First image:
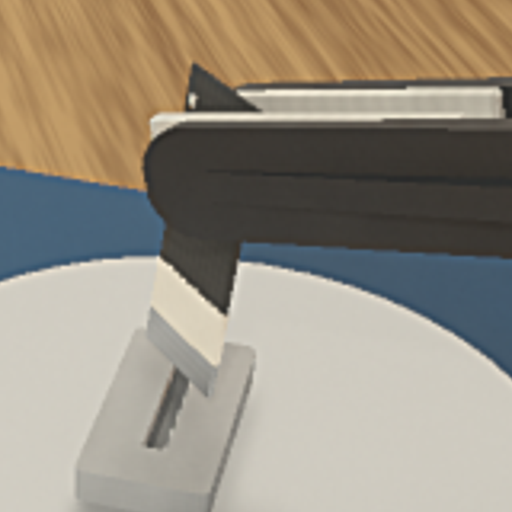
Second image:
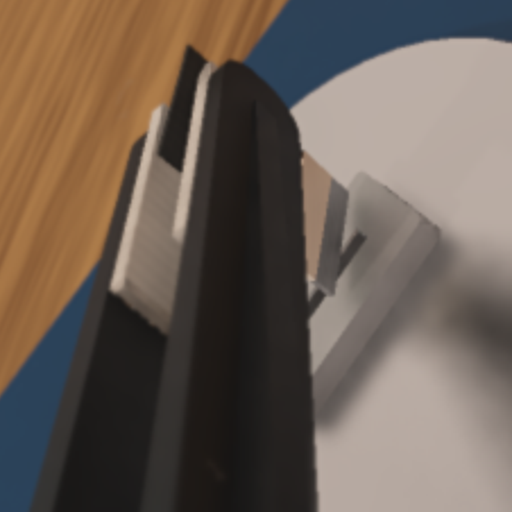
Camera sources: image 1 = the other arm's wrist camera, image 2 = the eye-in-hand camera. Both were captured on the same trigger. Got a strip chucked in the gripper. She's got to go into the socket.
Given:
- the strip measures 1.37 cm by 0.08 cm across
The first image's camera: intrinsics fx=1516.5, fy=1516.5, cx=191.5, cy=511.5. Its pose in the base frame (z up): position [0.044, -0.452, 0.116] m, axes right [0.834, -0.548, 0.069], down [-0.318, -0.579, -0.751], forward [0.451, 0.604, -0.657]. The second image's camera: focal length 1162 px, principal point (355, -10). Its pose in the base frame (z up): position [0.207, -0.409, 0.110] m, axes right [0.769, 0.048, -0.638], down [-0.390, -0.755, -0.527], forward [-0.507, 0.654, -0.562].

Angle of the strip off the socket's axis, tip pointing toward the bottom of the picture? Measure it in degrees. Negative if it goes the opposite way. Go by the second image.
6
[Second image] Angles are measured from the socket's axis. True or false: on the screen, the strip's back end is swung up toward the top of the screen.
True
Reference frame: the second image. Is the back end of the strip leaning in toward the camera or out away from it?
toward
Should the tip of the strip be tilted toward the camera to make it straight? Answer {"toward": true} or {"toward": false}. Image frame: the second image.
{"toward": true}
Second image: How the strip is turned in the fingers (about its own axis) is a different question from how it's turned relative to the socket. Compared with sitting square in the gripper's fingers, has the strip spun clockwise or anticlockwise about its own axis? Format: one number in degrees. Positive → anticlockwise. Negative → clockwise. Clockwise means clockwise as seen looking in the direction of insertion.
-27
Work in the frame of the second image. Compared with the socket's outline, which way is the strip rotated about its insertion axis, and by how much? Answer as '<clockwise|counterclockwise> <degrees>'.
counterclockwise 42
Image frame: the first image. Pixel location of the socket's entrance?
(170, 405)
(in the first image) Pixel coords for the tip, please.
(178, 366)
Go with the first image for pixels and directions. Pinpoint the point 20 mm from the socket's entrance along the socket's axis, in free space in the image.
(182, 245)
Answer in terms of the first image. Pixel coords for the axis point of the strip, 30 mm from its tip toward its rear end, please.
(225, 105)
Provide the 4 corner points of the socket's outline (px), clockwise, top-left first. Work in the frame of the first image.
(176, 364), (194, 368), (164, 448), (145, 444)
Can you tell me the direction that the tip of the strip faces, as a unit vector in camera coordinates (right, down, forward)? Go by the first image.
[-0.16, 0.81, 0.57]
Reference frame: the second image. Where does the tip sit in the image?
(339, 243)
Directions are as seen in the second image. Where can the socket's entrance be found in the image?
(323, 286)
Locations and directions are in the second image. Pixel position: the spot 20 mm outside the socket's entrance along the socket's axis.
(204, 215)
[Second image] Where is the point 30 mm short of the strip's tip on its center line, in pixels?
(184, 106)
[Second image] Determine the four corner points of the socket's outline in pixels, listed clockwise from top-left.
(356, 230), (365, 237), (290, 343), (283, 334)
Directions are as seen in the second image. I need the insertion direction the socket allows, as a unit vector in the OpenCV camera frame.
[0.64, 0.53, 0.56]
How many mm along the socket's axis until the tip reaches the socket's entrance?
2 mm
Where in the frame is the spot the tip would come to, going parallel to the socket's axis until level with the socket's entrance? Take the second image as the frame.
(347, 248)
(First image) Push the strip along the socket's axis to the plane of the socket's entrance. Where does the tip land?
(177, 377)
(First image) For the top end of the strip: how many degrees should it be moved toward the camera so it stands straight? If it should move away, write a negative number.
+6°
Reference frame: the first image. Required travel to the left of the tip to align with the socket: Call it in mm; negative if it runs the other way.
1
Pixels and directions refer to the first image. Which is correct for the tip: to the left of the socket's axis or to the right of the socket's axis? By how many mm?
right, 1 mm
